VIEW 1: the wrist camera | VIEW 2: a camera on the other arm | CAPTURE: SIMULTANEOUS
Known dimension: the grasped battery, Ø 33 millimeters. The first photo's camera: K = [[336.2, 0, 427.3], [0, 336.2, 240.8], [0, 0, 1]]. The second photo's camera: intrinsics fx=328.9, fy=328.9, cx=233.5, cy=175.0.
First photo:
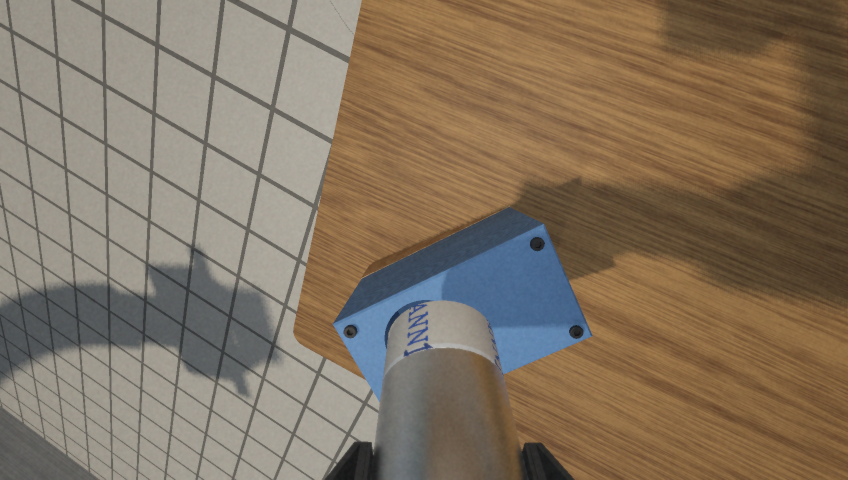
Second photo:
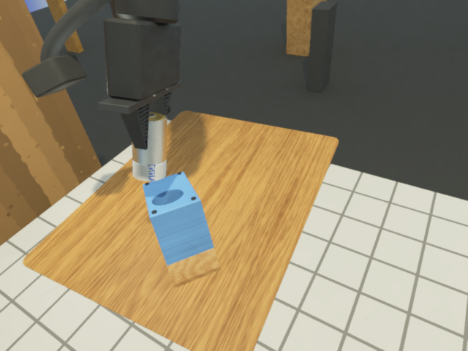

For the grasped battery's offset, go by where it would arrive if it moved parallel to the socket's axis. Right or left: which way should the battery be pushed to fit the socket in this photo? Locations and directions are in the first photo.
It should be pushed to the left.
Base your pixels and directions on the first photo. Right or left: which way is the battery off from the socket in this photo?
It's off to the right.
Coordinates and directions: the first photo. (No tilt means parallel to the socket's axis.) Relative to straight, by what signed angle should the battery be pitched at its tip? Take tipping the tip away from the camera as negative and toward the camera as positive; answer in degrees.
-18°
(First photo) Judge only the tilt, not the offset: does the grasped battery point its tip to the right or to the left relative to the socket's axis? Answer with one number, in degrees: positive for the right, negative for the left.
-1
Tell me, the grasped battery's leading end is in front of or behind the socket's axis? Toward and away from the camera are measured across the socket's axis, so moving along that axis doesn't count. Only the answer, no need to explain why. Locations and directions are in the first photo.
in front
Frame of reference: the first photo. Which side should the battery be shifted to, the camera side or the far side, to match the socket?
The far side, 13.5 mm.
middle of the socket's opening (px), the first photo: [426, 339]
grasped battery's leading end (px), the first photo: [440, 340]
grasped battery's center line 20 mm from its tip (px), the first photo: [443, 398]
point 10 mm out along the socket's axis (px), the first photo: [426, 353]
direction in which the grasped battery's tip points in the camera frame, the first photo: [-0.01, -0.50, 0.87]
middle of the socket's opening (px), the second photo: [167, 197]
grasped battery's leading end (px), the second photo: [149, 174]
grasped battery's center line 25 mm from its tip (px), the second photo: [149, 151]
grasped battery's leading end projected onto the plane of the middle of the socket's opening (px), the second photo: [157, 196]
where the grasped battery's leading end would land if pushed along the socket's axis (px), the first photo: [438, 307]
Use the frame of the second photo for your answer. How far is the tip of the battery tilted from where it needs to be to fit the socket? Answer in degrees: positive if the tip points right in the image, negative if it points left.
-16°
